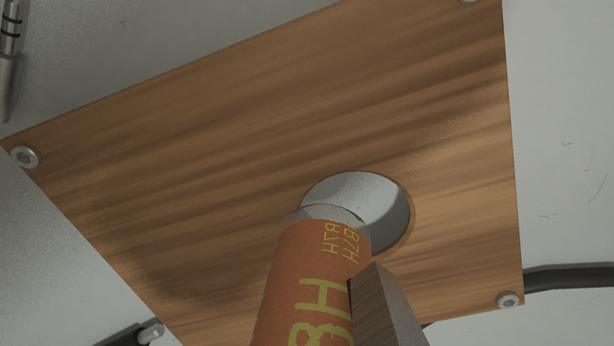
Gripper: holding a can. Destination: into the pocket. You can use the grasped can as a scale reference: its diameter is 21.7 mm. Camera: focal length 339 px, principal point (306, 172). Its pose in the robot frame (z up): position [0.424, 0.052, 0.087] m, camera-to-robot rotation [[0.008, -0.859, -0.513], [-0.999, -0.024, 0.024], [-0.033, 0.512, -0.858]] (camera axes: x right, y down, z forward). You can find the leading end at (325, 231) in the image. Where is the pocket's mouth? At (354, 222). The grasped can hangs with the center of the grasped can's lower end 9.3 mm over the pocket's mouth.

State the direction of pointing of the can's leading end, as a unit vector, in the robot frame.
[0.11, -0.10, -0.99]
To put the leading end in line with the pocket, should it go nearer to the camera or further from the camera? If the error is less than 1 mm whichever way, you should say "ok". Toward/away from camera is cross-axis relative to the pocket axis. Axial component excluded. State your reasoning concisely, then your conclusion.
Leading end at (325, 231), pocket at (354, 222)
Gap along the axis ≈ 9.3 mm
Pushed straight in, it lands at (325, 208)
Its miss has a component of 15.9 px nearer to the camera
Scale that way ≈ 2.93 px/mm
Offset = 15.9 / 2.93 = 5.4 mm
=> Further
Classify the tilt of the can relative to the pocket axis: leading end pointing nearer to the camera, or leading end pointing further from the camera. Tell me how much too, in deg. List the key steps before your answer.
If it were straight, the can would be seen about 41° from end-on
It's seen about 47° from end-on
Its back end leans 47 - 41 = 6° further from the camera, so its leading end points nearer to the camera
=> 6° nearer
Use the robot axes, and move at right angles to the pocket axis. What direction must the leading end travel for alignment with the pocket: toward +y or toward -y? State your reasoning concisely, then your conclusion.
Move to the right ≈ 7.6 mm, along [0.12, -0.99, 0.00]
Move further from the camera ≈ 5.4 mm, along [-0.99, -0.12, 0.00]
y: 7.6 × -0.99 + 5.4 × -0.12 = -8.2 mm
=> -y
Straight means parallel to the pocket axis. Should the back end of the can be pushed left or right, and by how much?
Right, 6°
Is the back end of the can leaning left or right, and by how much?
Left, 6°
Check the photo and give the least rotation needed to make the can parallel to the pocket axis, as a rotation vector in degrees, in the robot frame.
[6, 6, 0]
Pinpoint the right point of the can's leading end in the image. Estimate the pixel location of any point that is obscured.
(362, 231)
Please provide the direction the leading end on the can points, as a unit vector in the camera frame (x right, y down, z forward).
[0.13, -0.60, 0.79]
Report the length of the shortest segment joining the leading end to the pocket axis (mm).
9.3
